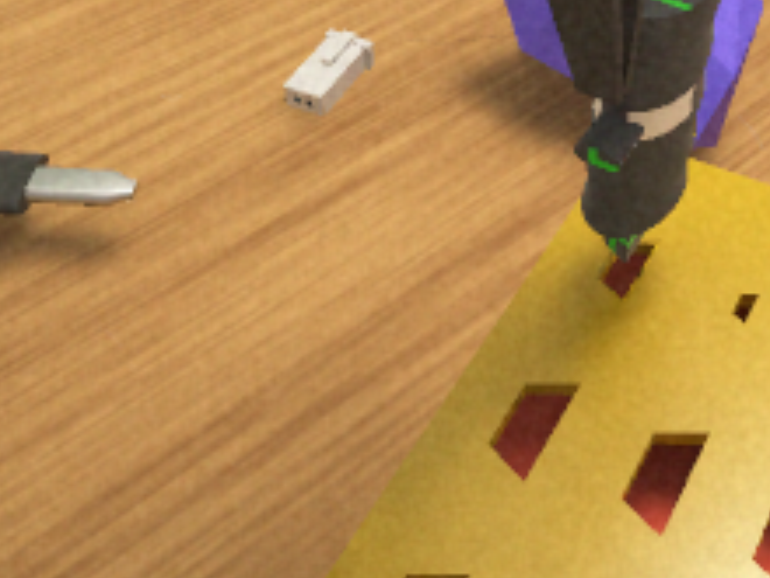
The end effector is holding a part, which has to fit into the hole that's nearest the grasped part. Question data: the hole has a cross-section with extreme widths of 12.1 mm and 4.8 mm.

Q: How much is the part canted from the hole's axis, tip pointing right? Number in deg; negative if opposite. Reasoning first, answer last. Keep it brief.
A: Tip at (627, 238)
30 mm back along its center line: (651, 80)
If it were straight, that would be at (642, 77)
The difference has a component of 9.9 px right
At about 7.74 px/mm, that's 9.9 / 7.74 = 1.3 mm
Its back end leans asin(1.3 / 30) = 2° that way, so its tip points left
So: -2
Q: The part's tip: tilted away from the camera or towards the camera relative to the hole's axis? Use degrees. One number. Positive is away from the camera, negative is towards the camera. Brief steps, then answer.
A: If it were straight, the part would be seen about 44° from end-on
It's seen about 43° from end-on
Its back end leans 44 - 43 = 1° towards the camera, so its tip points away from the camera
So: 1
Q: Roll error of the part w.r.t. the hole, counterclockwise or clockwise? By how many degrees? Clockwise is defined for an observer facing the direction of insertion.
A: Clockwise, 2 degrees
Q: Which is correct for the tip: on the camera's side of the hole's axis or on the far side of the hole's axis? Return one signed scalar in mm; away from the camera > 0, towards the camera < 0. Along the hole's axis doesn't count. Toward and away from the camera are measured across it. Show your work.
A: Tip at (627, 238), hole at (625, 263)
Gap along the axis ≈ 5.2 mm
Pushed straight in, it lands at (625, 263)
Its miss has a component of 0.2 px away from the camera
Scale that way ≈ 5.04 px/mm
Offset = 0.2 / 5.04 = 0.0 mm
So: 0.0
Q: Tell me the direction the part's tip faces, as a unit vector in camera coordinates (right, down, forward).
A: [-0.13, 0.73, 0.67]
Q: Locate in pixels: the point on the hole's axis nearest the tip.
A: (627, 239)
